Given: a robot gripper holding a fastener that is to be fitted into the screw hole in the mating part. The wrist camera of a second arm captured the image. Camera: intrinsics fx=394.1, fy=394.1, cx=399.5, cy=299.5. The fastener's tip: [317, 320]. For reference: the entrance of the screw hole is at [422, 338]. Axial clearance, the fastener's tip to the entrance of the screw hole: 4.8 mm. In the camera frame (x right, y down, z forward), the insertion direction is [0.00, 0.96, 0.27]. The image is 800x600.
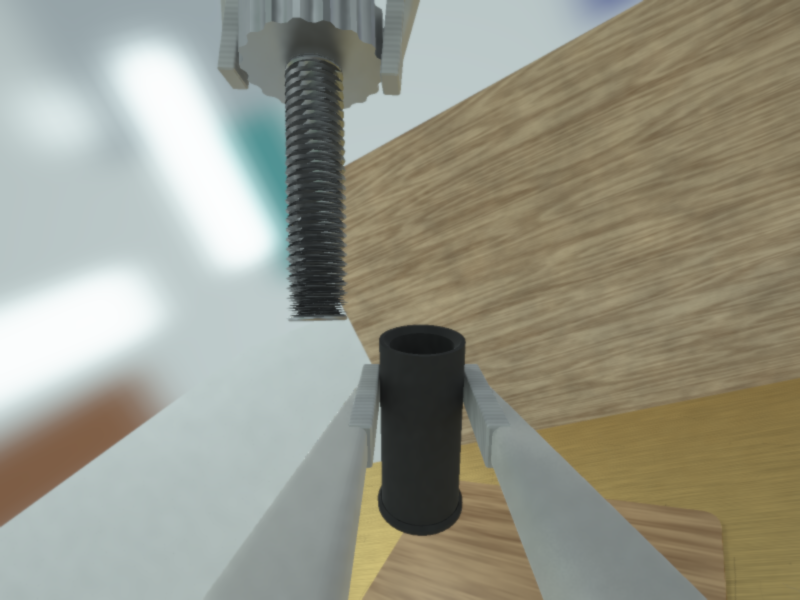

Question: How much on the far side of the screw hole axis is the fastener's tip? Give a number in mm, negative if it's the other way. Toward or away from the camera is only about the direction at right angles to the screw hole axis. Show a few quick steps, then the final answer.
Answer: Tip at [317, 320], screw hole at [422, 338]
Gap along the axis ≈ 4.8 mm
Pushed straight in, it lands at [318, 334]
Its miss has a component of 7.5 px away from the camera
Scale that way ≈ 1.11 px/mm
Offset = 7.5 / 1.11 = 6.8 mm
Answer: 6.8

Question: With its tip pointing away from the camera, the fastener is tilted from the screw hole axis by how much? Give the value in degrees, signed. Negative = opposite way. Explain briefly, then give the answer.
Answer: If it were straight, the fastener would be seen about 72° from end-on
It's seen about 91° from end-on
Its back end leans 91 - 72 = 19° away from the camera, so its tip points toward the camera
Answer: -19

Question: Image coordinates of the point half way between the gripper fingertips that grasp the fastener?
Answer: [310, 82]

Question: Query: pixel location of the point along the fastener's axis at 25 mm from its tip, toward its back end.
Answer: [316, 244]

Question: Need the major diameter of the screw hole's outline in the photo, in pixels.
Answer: 65

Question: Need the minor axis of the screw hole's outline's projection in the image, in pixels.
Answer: 24

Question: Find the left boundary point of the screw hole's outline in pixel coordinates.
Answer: [389, 339]

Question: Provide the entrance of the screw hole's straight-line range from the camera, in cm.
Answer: 12.7 cm

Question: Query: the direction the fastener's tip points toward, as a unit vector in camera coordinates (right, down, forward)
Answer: [0.03, 1.00, -0.06]
